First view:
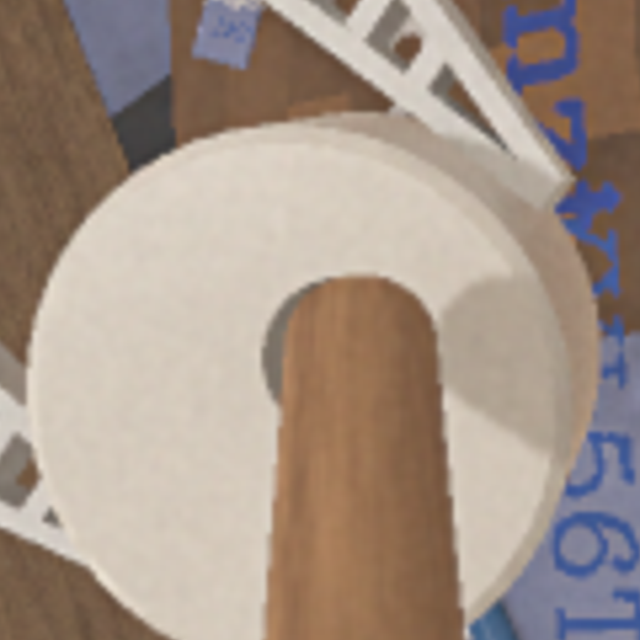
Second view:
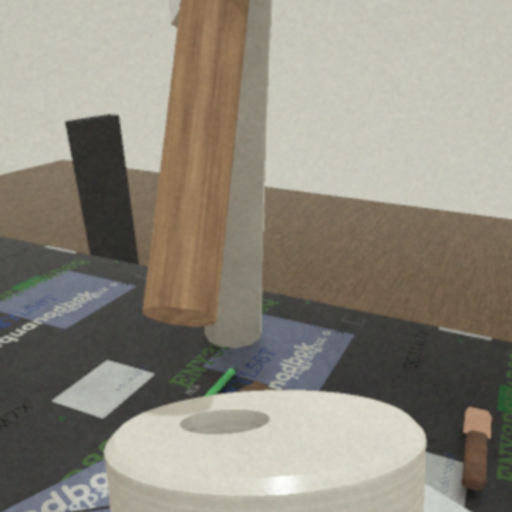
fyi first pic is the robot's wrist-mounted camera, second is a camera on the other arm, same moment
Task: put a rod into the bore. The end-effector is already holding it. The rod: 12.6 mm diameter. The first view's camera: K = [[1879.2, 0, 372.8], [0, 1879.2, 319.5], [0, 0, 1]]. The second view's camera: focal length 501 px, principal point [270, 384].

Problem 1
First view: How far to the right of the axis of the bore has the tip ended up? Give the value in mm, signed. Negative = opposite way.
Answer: 5.3
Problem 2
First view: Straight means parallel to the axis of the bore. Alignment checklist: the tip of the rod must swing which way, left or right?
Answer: right
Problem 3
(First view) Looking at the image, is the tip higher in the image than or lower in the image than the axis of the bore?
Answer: higher
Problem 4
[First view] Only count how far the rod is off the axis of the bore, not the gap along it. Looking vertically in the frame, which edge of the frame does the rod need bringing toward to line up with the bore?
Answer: The bottom edge
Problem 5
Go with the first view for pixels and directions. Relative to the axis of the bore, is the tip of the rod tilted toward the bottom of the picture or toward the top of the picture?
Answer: up
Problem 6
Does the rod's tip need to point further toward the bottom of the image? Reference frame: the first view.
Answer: Yes
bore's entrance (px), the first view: [344, 361]
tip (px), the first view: [361, 343]
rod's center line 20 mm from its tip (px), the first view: [362, 461]
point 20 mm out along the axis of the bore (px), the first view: [294, 400]
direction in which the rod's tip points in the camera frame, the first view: [-0.01, -0.42, 0.91]
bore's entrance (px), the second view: [224, 420]
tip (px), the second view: [180, 317]
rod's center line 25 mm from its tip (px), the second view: [195, 180]
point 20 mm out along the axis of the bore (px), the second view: [218, 305]
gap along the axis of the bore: 18.2 mm
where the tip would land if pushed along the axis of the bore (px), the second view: [187, 419]
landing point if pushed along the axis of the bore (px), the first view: [400, 313]
